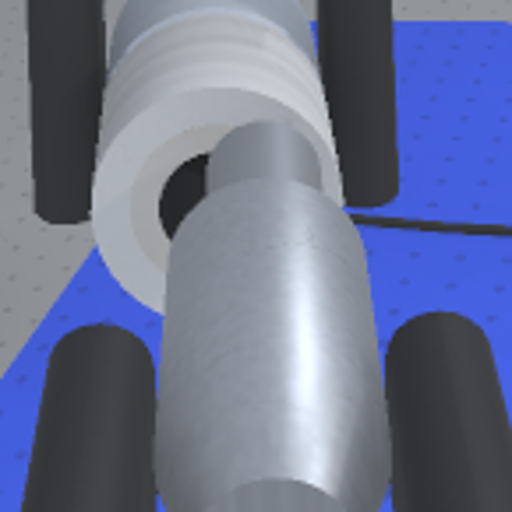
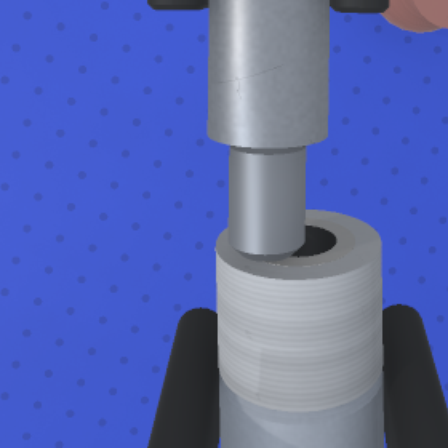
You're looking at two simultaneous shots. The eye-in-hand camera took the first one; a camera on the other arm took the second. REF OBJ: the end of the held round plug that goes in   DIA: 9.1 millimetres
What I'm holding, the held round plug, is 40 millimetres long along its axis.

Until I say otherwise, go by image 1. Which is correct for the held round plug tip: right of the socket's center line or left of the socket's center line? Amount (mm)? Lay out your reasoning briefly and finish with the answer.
Leading end at [263, 164], socket at [217, 207]
Gap along the axis ≈ 0.3 mm
Pushed straight in, it lands at [263, 162]
Its miss has a component of 48.6 px right
Scale that way ≈ 12.34 px/mm
Offset = 48.6 / 12.34 = 3.9 mm
Answer: 3.9 mm right
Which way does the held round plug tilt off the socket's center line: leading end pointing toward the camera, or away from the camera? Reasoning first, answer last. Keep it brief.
If it were straight, the held round plug would be seen about 28° from end-on
It's seen about 30° from end-on
Its tail end leans 30 - 28 = 2° away from the camera, so its leading end points toward the camera
Answer: Toward
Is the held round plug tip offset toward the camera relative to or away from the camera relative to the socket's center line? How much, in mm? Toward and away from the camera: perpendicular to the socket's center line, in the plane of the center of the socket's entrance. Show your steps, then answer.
Image 1: leading end at [263, 164], socket at [217, 207]
Image 2: leading end at [266, 251], socket at [298, 240]
Let g be the gap along the axis, d the offset away from image 1's camera, and s the offset to the right in image 1
s ≈ 3.9 mm
In image 1 it looks -3.0 mm out along the axis: 0.48 g + 0.88 d - 0.03 s = -3.0
In image 2 it looks -1.1 mm out along the axis: 0.92 g + 0.4 d - 0.01 s = -1.1
Solving: g = 0.4 mm, d = -3.5 mm
Answer: 3.5 mm toward
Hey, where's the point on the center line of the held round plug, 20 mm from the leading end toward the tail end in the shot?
[268, 322]
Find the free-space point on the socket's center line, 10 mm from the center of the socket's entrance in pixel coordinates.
[220, 276]
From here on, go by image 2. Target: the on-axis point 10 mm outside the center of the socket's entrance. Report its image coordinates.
[296, 161]
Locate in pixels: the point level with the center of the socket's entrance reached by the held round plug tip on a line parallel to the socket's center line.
[266, 253]
